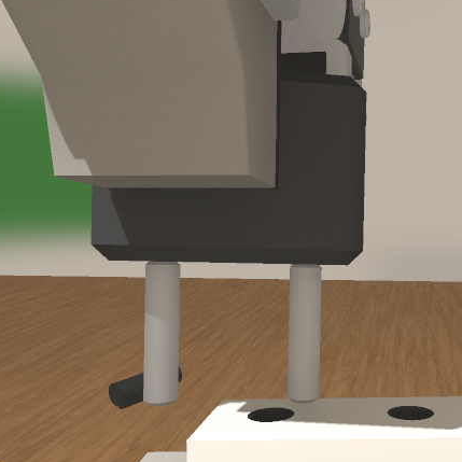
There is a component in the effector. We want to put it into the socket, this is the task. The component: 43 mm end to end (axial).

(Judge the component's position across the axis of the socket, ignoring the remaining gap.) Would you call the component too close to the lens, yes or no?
No
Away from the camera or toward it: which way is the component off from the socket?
away
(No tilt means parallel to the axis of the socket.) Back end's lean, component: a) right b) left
a
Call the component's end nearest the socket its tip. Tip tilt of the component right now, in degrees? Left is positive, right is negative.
+2°
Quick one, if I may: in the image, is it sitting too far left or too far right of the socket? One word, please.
left
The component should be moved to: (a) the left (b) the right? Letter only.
b
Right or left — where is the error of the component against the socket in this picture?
Left
